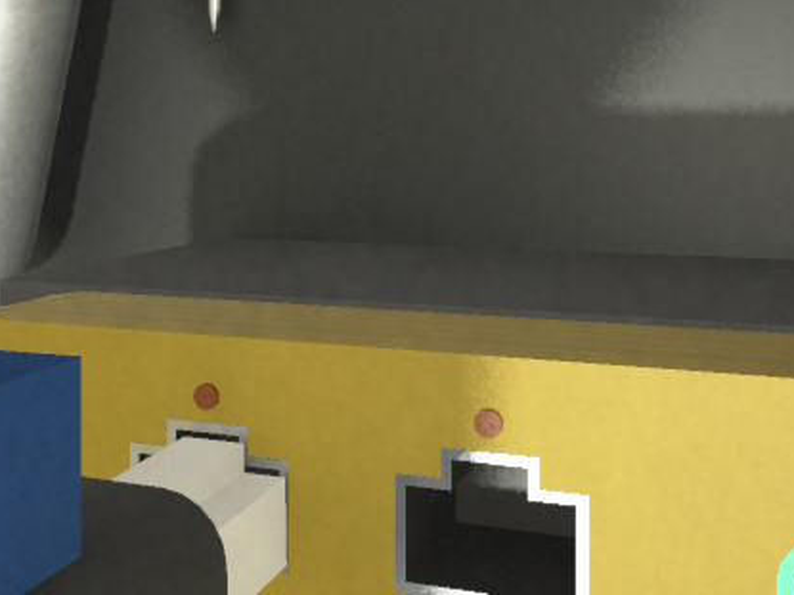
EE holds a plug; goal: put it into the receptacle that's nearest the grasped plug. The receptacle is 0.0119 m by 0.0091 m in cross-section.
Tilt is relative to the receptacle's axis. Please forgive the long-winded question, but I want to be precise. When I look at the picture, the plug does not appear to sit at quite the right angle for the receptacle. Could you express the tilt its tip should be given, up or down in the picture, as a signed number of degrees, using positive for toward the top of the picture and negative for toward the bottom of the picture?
-2.5°

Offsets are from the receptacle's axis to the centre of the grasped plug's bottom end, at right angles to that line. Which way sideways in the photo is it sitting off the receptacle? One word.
right
